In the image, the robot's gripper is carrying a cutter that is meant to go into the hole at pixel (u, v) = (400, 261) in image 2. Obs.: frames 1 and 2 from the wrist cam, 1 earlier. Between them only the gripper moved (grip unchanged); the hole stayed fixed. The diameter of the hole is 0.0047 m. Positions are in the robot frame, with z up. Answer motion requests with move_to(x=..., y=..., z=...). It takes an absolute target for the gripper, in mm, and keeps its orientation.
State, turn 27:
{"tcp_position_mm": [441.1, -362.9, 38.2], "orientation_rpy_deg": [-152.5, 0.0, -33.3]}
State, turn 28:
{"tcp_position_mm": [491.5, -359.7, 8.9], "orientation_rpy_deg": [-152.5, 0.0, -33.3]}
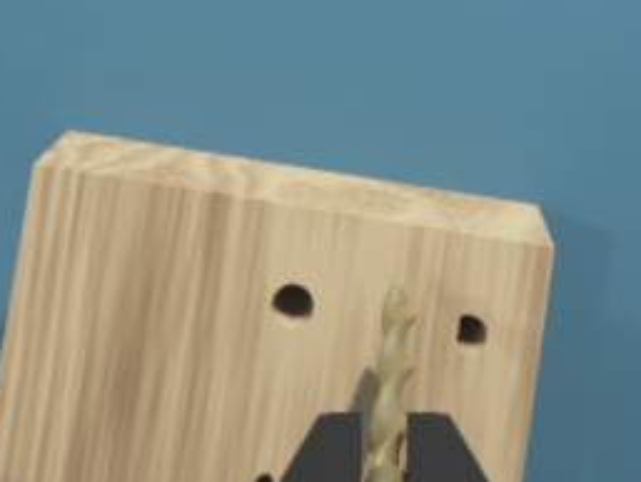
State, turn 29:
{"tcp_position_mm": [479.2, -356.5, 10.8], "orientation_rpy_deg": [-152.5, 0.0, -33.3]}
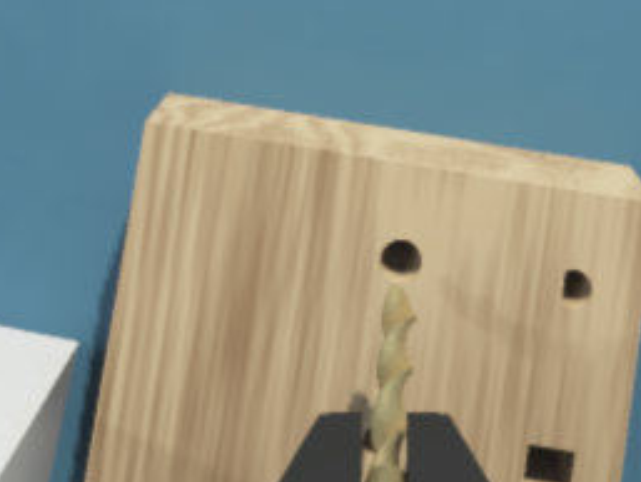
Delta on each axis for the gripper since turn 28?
[-12.3, 3.2, 1.9]

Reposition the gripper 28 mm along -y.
move_to(x=479.2, y=-384.5, z=10.8)
